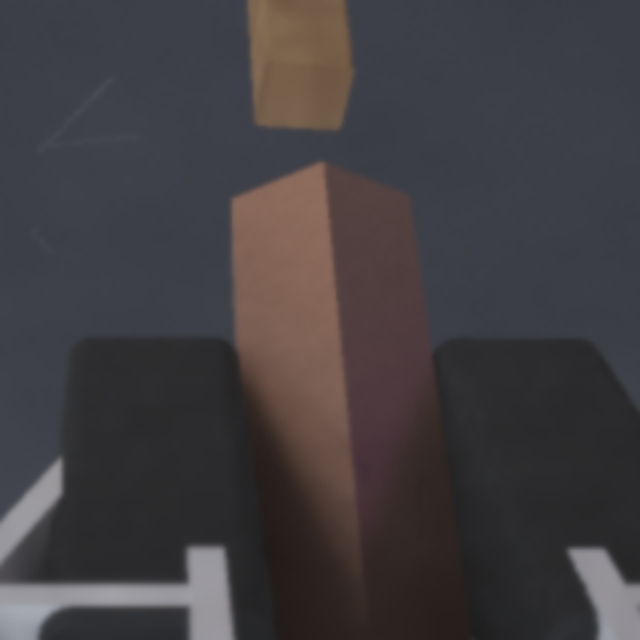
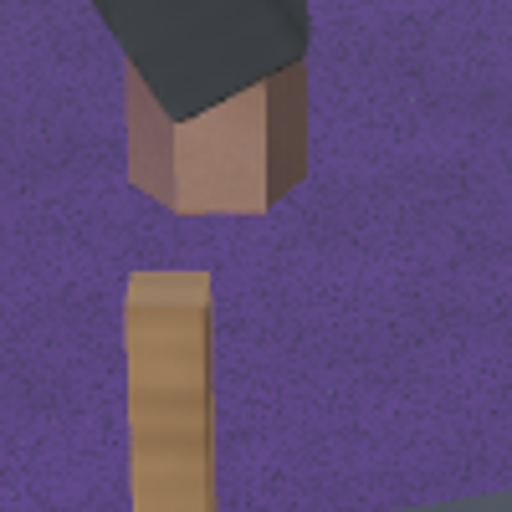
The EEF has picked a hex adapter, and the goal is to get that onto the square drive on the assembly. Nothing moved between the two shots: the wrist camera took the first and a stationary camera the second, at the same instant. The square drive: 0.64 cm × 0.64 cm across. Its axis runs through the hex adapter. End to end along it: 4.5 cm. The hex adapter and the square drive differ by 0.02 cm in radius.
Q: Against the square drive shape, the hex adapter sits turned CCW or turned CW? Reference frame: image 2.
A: CCW

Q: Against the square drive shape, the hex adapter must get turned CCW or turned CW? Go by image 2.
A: CW

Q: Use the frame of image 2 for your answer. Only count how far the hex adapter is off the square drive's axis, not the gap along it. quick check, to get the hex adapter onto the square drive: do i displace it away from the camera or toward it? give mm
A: toward the camera, 0.8 mm

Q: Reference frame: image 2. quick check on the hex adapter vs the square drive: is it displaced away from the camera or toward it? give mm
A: away from the camera, 0.8 mm
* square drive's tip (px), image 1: [303, 96]
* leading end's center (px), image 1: [318, 227]
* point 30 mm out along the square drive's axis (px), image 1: [334, 443]
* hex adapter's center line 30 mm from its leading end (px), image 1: [353, 612]
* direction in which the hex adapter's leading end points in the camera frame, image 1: [0.00, -0.73, 0.68]
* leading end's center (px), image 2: [218, 181]
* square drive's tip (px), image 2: [168, 288]
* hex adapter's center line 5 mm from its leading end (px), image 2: [216, 123]
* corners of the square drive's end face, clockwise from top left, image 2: [131, 270], [211, 271], [205, 307], [124, 306]
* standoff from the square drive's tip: 8.9 mm
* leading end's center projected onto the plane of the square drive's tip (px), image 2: [220, 283]
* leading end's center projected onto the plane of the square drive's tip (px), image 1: [310, 137]
